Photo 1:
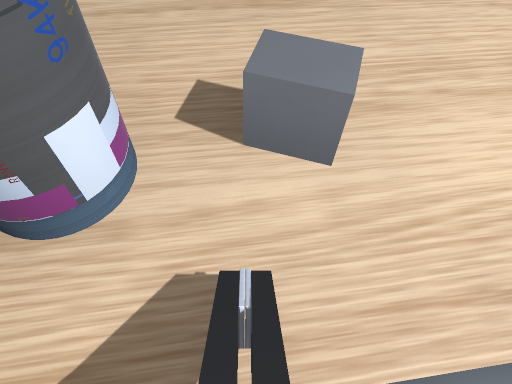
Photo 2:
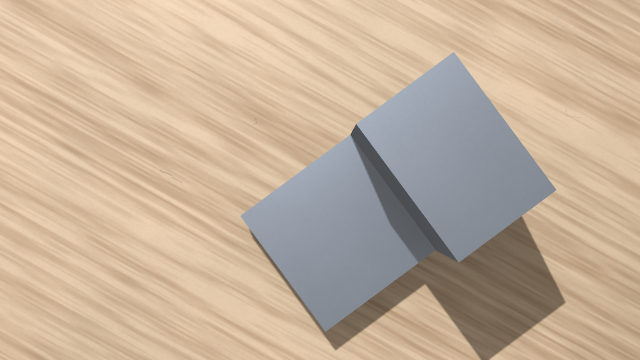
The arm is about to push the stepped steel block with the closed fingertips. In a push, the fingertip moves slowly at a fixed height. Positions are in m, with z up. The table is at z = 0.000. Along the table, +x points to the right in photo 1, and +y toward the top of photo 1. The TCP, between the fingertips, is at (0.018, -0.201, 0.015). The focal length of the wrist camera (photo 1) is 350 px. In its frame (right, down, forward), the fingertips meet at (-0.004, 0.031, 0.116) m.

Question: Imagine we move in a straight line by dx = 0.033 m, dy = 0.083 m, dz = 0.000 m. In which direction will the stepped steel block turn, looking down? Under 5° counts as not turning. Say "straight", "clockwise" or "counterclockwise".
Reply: counterclockwise
